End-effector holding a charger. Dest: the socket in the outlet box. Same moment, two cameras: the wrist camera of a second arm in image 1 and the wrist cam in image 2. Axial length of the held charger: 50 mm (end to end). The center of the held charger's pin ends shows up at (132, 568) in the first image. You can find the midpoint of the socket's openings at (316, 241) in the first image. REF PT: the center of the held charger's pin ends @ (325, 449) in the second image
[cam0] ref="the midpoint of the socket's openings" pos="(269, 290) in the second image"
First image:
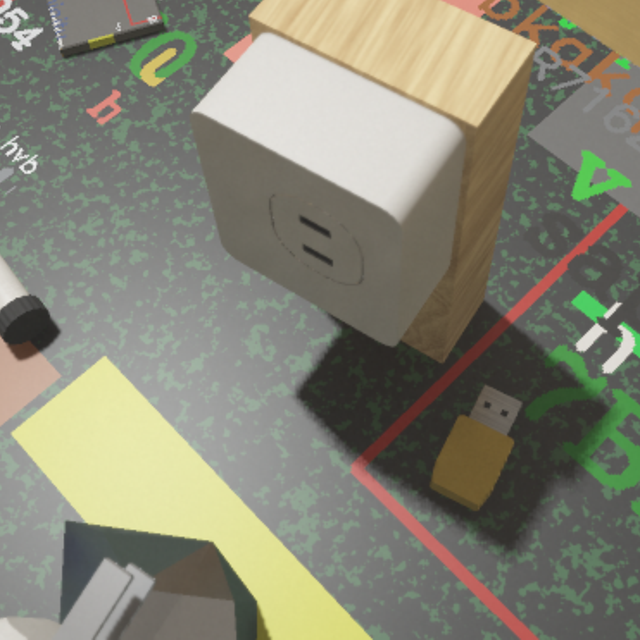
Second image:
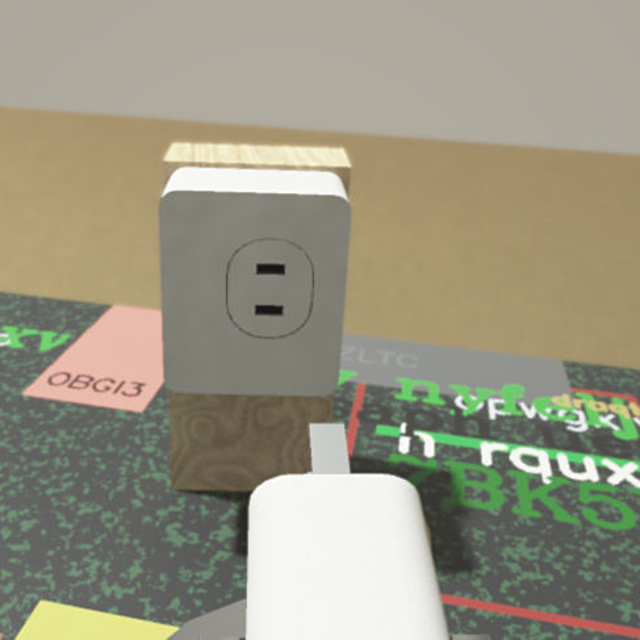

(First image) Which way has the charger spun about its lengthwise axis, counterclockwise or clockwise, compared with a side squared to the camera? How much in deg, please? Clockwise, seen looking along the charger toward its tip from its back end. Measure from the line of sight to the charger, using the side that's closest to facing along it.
counterclockwise, 19 deg

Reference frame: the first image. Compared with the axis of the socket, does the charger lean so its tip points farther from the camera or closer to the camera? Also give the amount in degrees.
closer, 10 deg
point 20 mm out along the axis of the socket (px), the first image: (264, 309)
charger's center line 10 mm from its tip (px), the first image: (101, 617)
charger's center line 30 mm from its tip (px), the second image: (337, 592)
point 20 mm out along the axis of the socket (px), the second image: (270, 319)
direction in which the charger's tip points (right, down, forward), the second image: [-0.02, -0.55, 0.83]
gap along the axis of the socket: 77.5 mm
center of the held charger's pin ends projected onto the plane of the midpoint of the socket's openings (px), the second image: (305, 290)
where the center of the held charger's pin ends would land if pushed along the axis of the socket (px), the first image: (355, 262)
